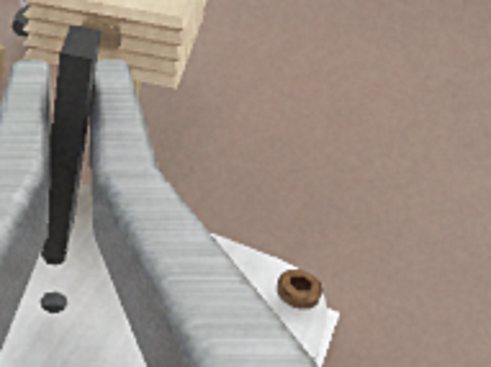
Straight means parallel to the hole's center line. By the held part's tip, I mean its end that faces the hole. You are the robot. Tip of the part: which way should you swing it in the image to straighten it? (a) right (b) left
a
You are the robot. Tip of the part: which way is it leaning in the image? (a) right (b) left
b
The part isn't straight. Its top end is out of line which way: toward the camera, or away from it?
toward
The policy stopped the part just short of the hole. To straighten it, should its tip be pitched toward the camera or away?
Its tip should be pitched toward the camera.
